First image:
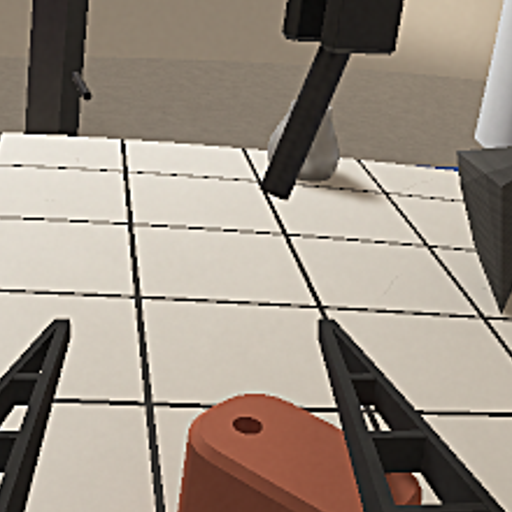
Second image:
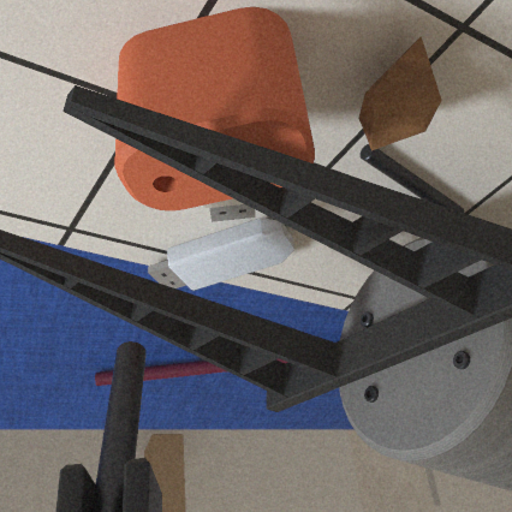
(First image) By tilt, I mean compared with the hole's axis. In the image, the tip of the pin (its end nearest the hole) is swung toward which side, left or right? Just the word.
left

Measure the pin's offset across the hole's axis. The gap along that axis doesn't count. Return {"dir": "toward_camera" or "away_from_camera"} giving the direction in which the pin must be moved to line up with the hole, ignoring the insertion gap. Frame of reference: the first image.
{"dir": "toward_camera"}

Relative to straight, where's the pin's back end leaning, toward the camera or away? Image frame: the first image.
It's leaning away from the camera.

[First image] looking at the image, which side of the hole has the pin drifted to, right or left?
left

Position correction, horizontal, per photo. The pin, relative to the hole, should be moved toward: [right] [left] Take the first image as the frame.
Right

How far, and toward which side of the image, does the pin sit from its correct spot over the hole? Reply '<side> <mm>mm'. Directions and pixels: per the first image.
left 2.4mm
